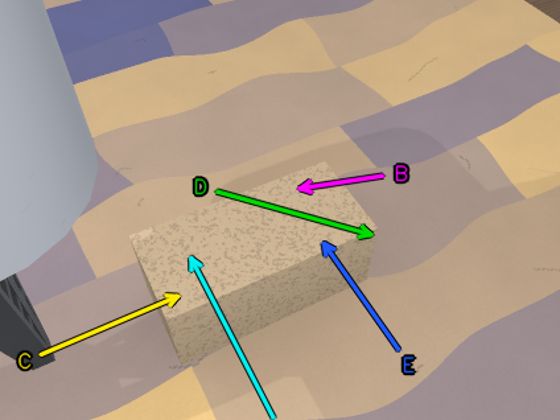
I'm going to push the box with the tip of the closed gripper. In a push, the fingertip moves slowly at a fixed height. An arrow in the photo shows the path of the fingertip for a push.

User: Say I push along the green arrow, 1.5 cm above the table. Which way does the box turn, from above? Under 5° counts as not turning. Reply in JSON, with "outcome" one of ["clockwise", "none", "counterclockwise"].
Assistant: {"outcome": "clockwise"}
